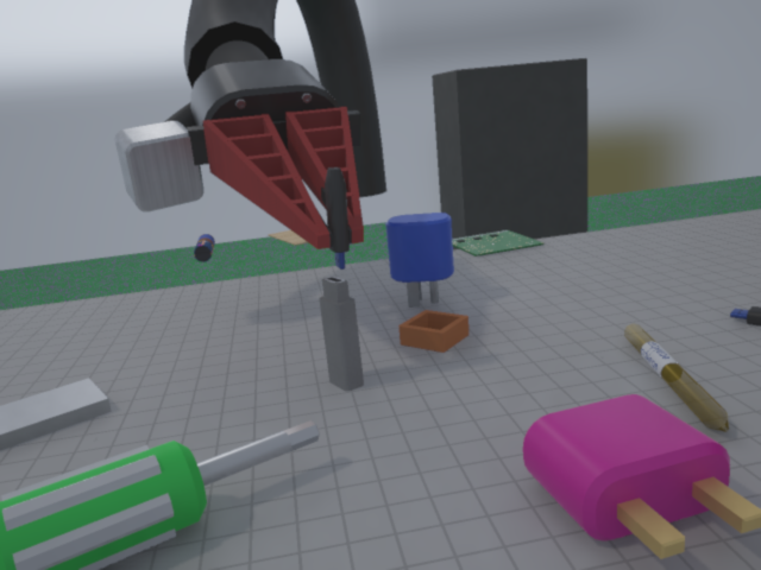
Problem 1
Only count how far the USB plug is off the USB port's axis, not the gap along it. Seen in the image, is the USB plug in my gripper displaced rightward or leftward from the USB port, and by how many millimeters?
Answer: Rightward, 2.9 mm

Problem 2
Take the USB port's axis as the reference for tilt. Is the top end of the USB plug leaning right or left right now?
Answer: Right

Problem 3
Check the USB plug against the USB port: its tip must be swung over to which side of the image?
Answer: Right
